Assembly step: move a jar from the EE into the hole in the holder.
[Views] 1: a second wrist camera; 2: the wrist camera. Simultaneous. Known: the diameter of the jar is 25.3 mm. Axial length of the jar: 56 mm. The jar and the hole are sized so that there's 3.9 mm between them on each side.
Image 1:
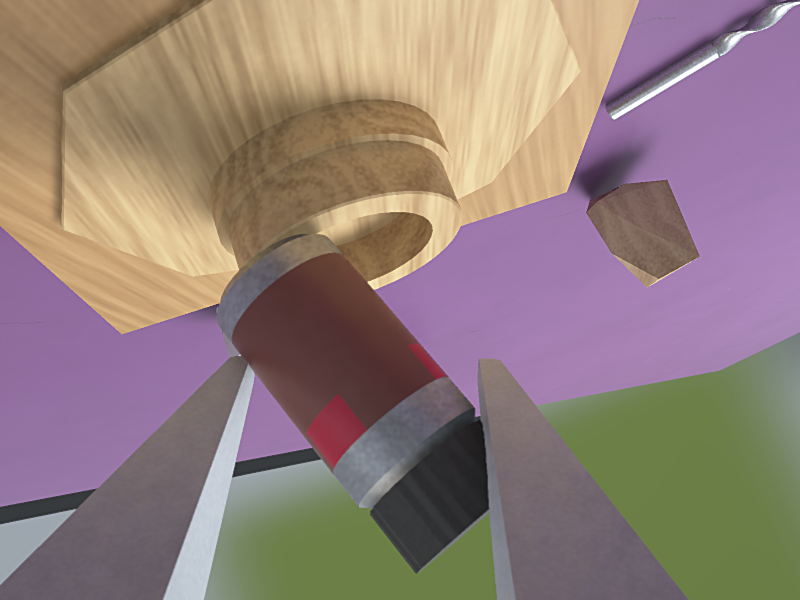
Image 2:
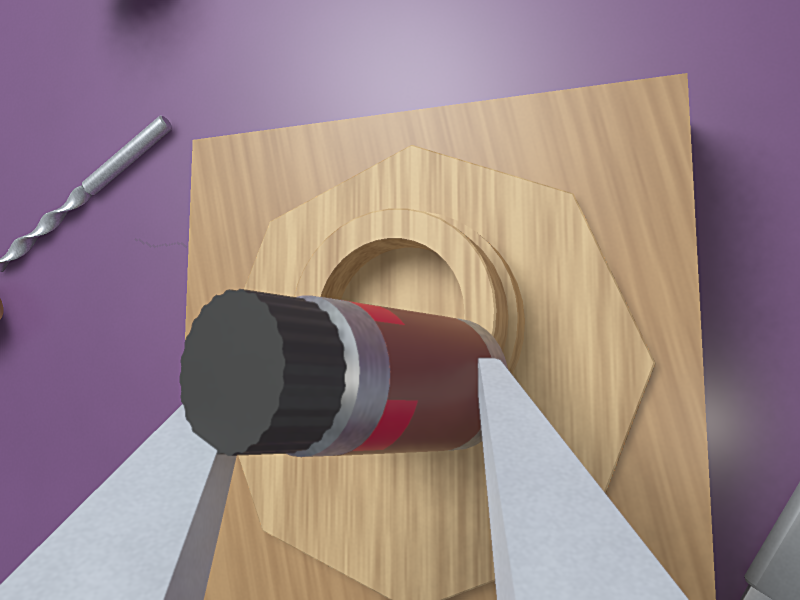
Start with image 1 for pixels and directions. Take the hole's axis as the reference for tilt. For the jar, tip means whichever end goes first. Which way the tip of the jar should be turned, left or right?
It should be turned to the right.
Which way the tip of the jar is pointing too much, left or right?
It points too much to the left.
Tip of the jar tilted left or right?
Left
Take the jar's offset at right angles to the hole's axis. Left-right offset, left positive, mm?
16.8 mm
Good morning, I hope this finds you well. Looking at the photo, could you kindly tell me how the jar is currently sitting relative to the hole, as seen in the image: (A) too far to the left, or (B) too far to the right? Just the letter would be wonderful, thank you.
A
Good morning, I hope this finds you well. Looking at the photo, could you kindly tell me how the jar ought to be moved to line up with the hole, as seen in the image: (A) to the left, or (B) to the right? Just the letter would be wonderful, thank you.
B
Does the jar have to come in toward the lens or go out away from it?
out
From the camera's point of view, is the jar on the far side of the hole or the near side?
The near side
